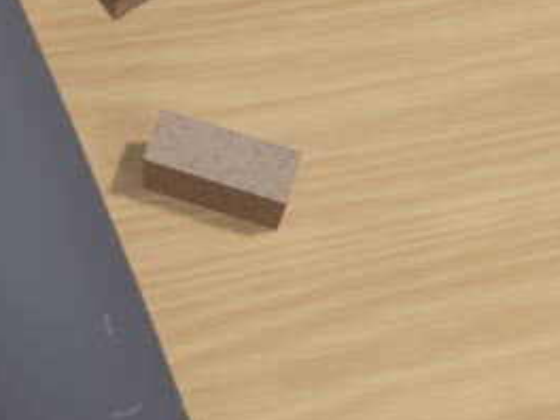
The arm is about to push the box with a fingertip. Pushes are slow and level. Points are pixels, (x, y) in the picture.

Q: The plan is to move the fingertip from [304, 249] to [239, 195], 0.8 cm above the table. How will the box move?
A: It slides along with almost no turn.
